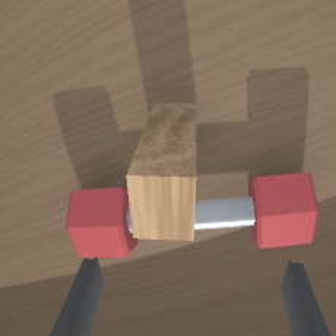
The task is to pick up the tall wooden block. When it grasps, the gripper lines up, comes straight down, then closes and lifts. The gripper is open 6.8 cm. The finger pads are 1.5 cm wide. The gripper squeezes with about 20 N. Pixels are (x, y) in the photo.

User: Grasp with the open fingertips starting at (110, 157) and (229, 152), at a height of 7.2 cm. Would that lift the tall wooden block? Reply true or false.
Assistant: true
